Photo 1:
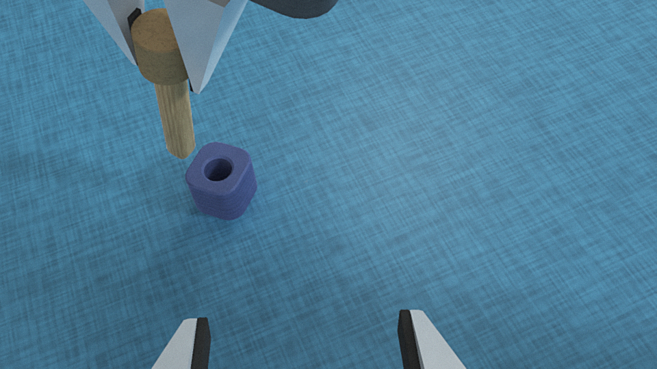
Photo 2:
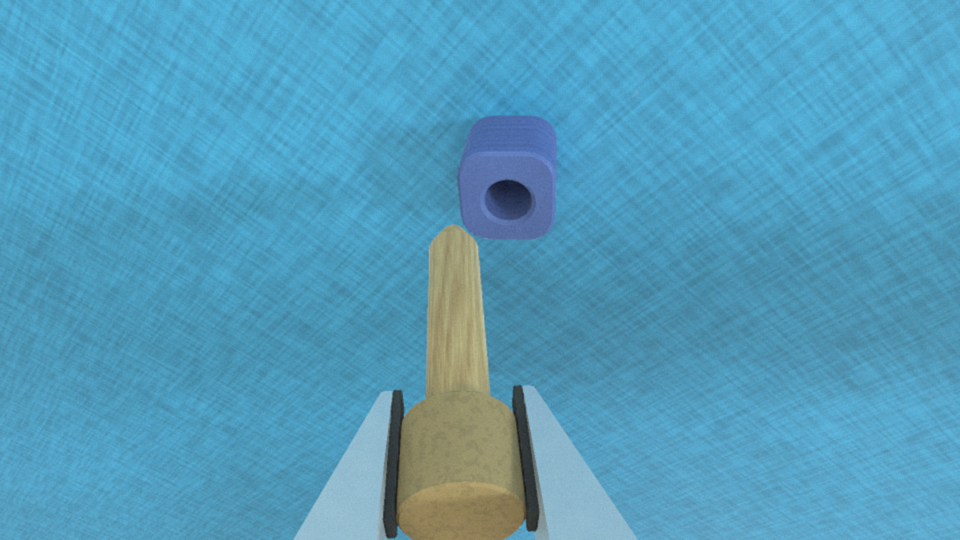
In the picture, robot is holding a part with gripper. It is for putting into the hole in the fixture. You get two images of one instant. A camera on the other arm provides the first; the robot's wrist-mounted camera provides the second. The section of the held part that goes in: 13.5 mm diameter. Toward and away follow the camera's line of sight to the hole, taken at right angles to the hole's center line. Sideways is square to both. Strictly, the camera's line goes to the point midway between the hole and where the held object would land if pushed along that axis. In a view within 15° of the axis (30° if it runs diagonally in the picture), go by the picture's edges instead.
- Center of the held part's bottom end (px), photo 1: (182, 153)
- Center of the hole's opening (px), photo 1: (217, 168)
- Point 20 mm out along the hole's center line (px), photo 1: (209, 143)
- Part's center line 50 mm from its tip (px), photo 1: (171, 88)
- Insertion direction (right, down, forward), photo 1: [0.05, 0.56, 0.82]
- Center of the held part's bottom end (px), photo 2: (453, 233)
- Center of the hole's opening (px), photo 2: (507, 202)
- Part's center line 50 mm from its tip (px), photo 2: (457, 366)
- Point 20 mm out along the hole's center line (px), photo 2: (501, 243)
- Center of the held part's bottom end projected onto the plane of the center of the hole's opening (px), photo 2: (458, 213)
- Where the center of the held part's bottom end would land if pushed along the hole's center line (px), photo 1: (187, 166)
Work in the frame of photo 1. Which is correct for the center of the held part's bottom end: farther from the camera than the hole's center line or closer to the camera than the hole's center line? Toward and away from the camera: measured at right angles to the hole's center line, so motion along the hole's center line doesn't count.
Farther
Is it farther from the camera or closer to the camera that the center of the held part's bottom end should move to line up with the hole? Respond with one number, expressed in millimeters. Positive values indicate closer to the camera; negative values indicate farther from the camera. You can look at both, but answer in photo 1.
7.4
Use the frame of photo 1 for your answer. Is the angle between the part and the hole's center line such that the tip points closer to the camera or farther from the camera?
Farther
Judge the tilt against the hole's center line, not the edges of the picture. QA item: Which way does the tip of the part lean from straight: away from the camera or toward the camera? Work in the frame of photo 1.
The tip leans 6.9° away from the camera.
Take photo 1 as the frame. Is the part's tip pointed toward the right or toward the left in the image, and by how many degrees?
Toward the left, 6.7°
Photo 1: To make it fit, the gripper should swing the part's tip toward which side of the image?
Right
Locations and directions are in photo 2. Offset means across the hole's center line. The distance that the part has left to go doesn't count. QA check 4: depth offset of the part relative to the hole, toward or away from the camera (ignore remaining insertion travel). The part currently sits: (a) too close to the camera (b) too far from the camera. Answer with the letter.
b
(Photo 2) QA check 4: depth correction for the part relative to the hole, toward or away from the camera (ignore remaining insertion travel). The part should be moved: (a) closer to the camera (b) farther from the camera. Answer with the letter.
a
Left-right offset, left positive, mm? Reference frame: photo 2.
13.6 mm
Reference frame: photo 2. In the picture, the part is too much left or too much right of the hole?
Too much left
